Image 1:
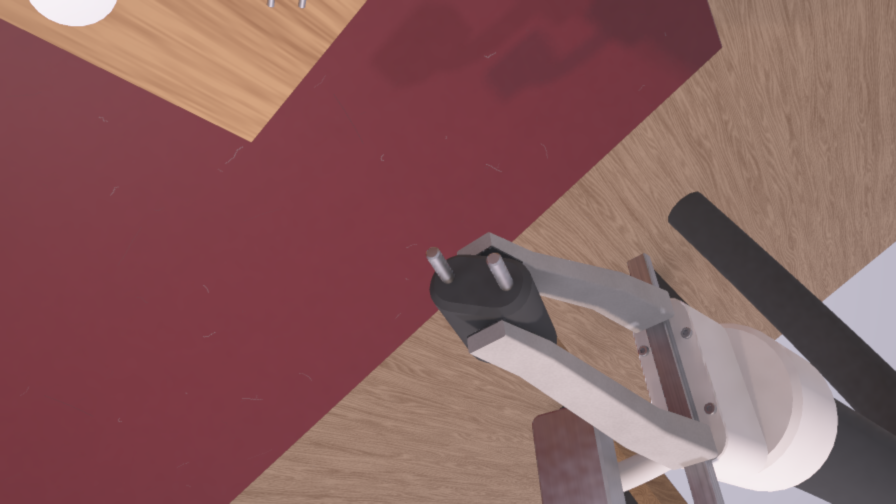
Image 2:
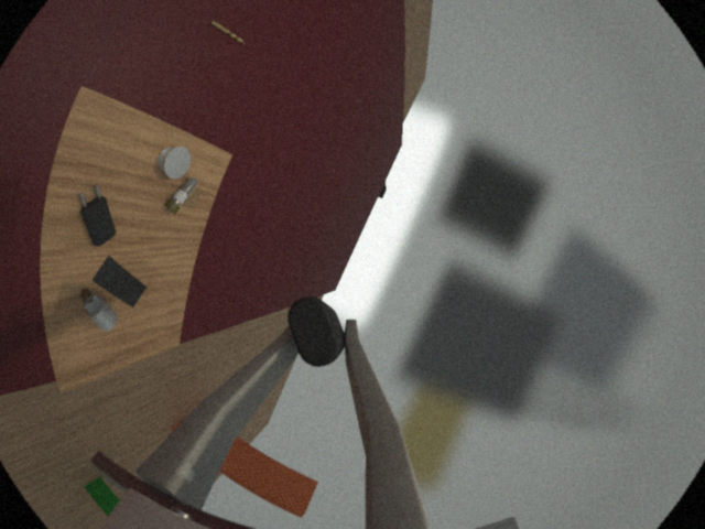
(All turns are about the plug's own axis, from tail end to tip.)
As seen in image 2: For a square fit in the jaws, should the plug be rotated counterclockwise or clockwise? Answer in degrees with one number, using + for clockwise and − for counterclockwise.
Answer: +22
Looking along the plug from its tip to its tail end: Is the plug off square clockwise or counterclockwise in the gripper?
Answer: Clockwise
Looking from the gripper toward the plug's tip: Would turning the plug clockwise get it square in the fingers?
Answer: Yes
